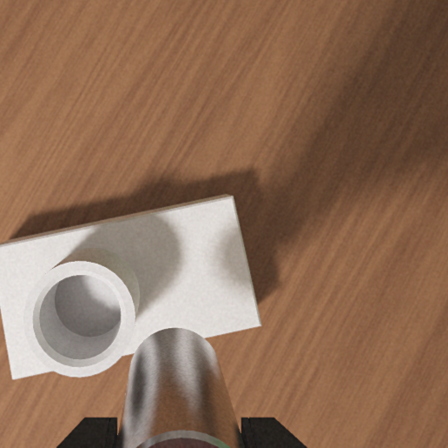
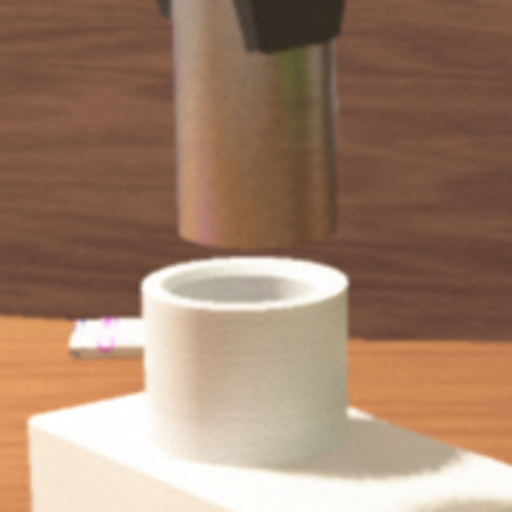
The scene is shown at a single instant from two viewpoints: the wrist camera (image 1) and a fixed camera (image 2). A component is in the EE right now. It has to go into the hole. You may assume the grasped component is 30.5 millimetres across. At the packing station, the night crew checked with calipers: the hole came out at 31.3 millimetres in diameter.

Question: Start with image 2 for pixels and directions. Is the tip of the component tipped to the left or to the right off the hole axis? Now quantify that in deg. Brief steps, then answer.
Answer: Tip at (258, 229)
30 mm back along its center line: (255, 73)
If it were straight, that would be at (255, 73)
The difference has a component of 0.0 px to the right
At about 5.31 px/mm, that's 0.0 / 5.31 = 0.0 mm
Its rear end leans asin(0.0 / 30) = 0° that way
So: 0°
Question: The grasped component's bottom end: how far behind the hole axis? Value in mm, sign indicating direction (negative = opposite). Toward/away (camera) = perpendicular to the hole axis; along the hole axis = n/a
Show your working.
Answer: Image 2: tip at (258, 229), hole at (244, 283)
Image 1: tip at (175, 375), hole at (79, 318)
Let g be the gap along the axis, d the offset away from image 2's camera, and s the offset to the right in image 2
s ≈ 3.0 mm
In image 2 it looks 10.1 mm out along the axis: 0.97 g + 0.24 d = 10.1
In image 1 it looks 36.8 mm across the axis (right is positive): -0.99 d - 0.13 s = 36.8
Solving: g = 19.7 mm, d = -37.6 mm
So: -37.6
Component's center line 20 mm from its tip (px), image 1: (177, 405)
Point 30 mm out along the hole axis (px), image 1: (61, 348)
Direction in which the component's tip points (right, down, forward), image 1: [0.00, 0.09, 1.00]
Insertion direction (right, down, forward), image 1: [0.00, 0.09, 1.00]
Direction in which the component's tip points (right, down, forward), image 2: [0.01, 0.94, 0.34]
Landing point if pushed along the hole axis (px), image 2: (260, 329)
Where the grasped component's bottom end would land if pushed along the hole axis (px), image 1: (173, 352)
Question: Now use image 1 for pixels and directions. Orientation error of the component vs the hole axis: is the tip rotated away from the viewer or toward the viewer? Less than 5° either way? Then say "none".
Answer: none
